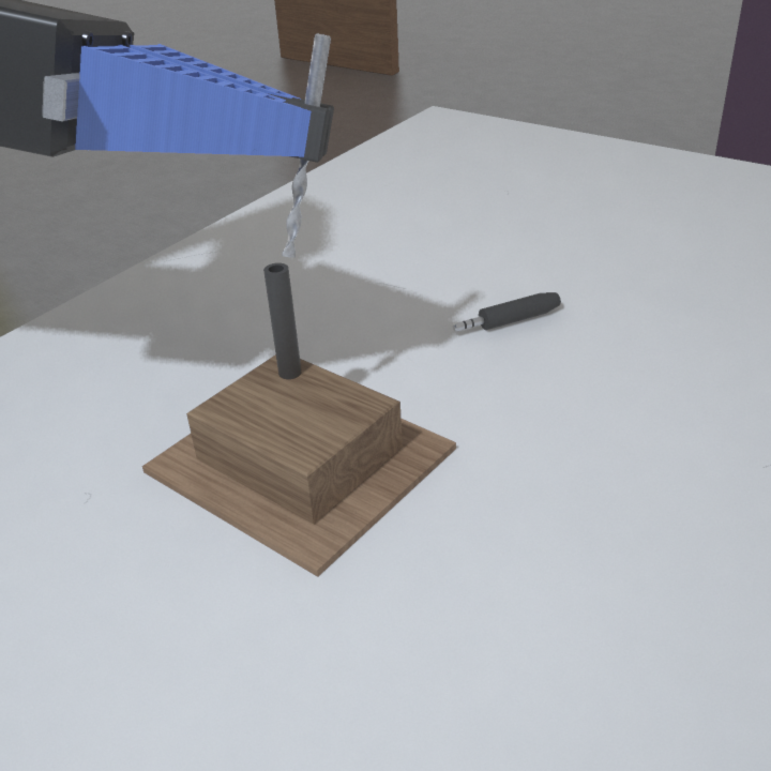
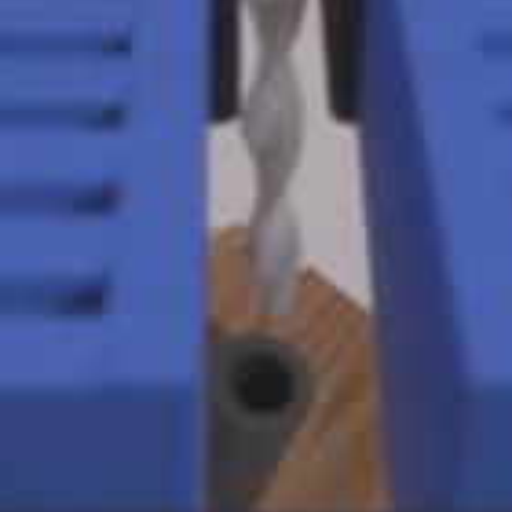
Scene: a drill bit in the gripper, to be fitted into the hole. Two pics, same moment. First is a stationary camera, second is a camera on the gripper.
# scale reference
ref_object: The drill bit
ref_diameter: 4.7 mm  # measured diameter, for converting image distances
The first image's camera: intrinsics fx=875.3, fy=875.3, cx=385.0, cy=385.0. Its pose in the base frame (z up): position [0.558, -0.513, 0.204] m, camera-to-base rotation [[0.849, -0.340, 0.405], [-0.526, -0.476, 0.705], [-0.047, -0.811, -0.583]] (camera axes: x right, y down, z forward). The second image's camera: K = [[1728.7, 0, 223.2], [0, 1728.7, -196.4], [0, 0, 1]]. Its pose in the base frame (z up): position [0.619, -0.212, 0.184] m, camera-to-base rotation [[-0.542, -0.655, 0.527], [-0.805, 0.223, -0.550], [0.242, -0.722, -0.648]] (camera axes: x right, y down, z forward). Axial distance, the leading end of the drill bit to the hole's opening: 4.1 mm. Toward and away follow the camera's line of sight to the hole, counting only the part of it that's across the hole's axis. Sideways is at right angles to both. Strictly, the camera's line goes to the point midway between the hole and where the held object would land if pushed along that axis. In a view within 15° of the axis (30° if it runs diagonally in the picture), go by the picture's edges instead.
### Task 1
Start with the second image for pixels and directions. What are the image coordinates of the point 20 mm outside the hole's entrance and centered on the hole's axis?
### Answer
(339, 230)
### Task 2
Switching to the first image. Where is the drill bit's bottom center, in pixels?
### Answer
(288, 256)
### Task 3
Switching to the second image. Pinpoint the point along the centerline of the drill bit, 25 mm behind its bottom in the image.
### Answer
(272, 23)
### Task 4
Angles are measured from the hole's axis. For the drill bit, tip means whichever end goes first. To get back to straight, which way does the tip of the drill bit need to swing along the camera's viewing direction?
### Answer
Away from the camera
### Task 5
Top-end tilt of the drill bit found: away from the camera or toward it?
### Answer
The top end is tilted 6.7° away from the camera.
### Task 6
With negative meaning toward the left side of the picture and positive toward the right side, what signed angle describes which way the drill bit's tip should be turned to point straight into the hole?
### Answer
-18.0°
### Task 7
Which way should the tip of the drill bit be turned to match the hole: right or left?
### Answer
Left
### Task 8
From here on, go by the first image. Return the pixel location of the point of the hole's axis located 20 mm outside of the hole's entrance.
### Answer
(268, 212)
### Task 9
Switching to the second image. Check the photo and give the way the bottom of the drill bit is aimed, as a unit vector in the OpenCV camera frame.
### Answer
[0.00, 0.88, 0.48]
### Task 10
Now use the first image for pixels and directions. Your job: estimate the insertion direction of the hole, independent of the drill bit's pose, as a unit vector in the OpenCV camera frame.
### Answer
[0.05, 0.81, 0.58]
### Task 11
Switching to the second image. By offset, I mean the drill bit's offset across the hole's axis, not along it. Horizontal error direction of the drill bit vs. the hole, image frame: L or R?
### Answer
L
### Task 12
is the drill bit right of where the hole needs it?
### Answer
no
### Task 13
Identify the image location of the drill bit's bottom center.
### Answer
(268, 298)
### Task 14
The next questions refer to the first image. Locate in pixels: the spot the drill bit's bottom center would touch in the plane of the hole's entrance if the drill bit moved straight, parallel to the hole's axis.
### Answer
(289, 267)
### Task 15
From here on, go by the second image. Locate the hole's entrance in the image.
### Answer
(261, 382)
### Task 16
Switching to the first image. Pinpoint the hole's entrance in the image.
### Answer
(276, 268)
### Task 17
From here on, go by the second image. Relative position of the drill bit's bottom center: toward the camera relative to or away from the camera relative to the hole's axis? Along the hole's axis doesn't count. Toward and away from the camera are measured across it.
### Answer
away
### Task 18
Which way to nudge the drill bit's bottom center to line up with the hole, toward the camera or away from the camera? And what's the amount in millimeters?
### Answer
toward, 3.9 mm
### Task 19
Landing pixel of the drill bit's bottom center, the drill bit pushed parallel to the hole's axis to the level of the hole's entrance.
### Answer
(254, 327)
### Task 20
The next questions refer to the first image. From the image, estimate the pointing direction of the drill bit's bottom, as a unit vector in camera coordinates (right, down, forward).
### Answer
[-0.19, 0.91, 0.37]
